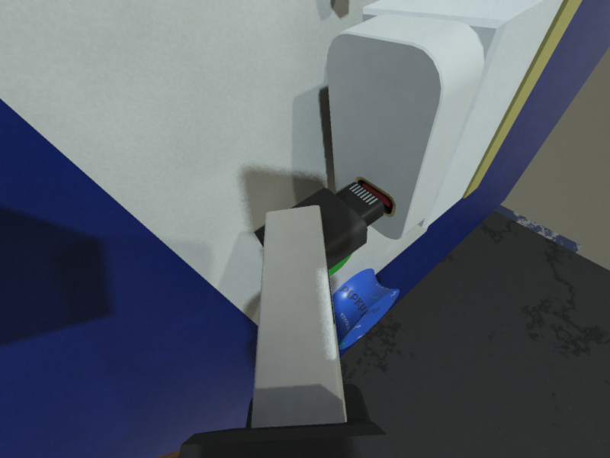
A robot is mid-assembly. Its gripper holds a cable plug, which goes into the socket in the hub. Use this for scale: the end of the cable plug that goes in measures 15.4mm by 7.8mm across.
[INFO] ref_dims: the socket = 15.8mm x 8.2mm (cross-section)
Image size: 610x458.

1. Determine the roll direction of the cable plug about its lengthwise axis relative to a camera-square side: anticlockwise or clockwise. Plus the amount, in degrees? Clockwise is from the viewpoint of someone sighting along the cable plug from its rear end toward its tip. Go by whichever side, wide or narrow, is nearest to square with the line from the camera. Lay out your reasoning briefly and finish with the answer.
Across its tip, its midline runs from (352, 187) to (384, 211)
Square to the camera, that would run from (355, 179) to (380, 217)
So it's rolled about 33° anticlockwise
So: 33° anticlockwise

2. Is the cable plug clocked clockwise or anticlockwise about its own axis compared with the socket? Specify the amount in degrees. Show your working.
Across its tip, its midline runs from (352, 187) to (384, 211)
Matched to the socket, that would run from (352, 187) to (384, 211)
So it's rolled about 0°
So: 0°

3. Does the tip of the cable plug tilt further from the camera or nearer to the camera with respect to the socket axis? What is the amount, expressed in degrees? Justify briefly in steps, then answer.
If it were straight, the cable plug would be seen about 58° from end-on
It's seen about 62° from end-on
Its rear end leans 62 - 58 = 4° further from the camera, so its tip points nearer to the camera
So: 4° nearer
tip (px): (367, 198)
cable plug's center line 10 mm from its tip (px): (345, 213)
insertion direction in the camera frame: [0.79, -0.55, 0.27]
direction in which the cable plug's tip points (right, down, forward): [0.81, -0.54, 0.21]
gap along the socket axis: 1.9 mm
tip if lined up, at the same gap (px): (369, 199)
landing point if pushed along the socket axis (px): (372, 195)
